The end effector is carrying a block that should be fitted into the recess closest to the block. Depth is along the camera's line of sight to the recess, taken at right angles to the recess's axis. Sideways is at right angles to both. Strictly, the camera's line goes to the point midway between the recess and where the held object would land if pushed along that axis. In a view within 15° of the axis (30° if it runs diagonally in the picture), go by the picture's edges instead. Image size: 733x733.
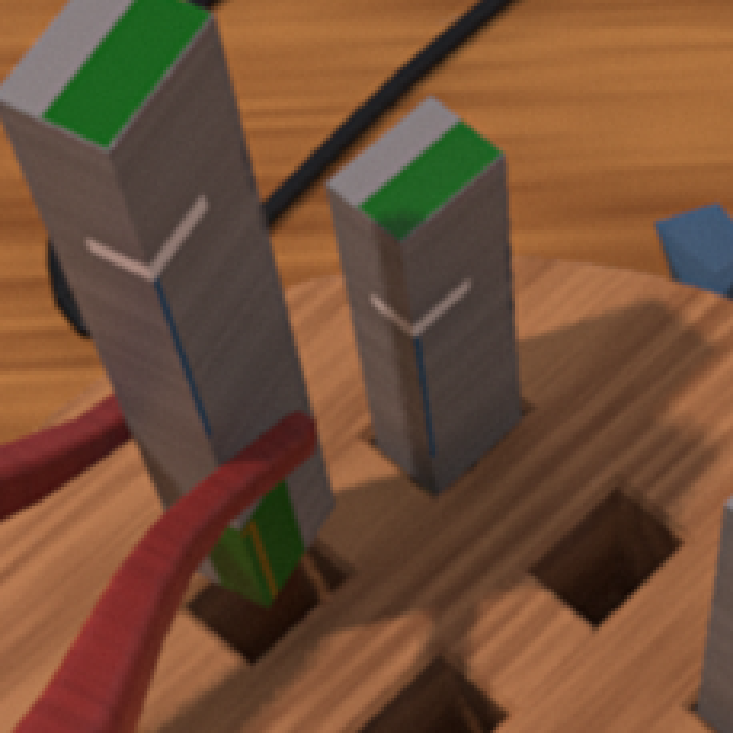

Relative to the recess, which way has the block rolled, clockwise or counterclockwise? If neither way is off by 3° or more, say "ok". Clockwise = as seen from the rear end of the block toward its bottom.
Counterclockwise

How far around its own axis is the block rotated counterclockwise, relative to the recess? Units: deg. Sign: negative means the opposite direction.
14.2

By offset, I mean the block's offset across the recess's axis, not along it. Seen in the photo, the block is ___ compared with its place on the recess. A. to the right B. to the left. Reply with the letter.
A

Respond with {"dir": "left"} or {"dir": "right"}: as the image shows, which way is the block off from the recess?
{"dir": "right"}
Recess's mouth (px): (265, 587)
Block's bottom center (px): (262, 537)
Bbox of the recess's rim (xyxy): [182, 514, 348, 662]
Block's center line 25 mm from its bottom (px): (224, 419)
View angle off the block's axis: 30.9°
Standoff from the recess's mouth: 10 mm
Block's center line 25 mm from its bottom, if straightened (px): (224, 419)
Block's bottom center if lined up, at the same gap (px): (252, 548)
